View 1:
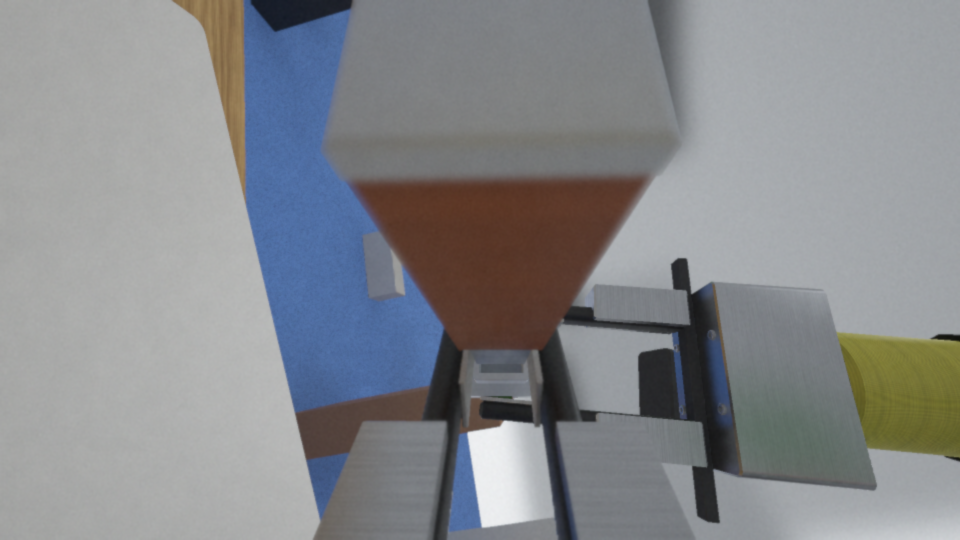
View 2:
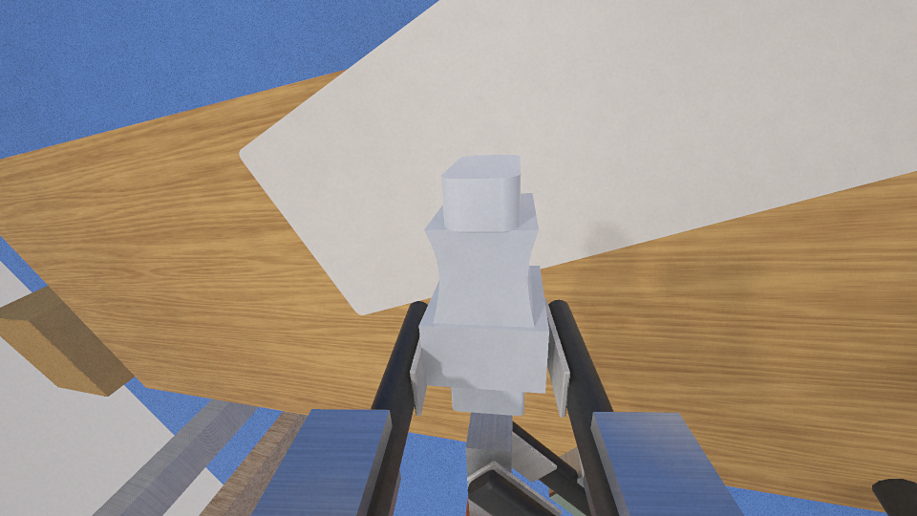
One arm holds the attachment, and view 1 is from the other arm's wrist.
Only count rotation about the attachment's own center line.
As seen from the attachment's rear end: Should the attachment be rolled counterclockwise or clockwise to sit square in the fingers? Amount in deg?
counterclockwise, 5°

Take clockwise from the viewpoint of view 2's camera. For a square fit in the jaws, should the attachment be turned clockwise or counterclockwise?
counterclockwise

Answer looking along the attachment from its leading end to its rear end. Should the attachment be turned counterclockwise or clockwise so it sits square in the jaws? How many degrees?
clockwise, 5°

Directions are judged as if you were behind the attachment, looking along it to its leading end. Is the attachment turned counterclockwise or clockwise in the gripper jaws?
clockwise
